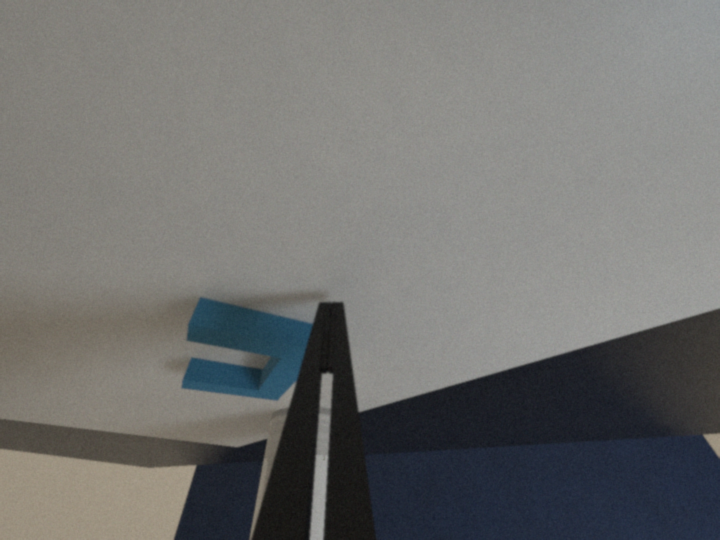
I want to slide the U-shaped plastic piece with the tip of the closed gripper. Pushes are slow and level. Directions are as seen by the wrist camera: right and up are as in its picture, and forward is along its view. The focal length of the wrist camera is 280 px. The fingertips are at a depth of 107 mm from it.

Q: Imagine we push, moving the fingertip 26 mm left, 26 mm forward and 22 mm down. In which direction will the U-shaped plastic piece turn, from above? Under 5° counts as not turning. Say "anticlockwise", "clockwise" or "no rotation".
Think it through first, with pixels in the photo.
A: The push goes from [331, 304] to [281, 345].
In the photo, it goes mostly left.
The center of mass is at [259, 362].
The push's line passes through the center of mass.
Pushing left, through the center of mass, slides it with almost no turn.
Answer: no rotation

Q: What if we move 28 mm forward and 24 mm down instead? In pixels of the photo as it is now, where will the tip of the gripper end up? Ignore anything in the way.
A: [337, 347]

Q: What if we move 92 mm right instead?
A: [572, 304]
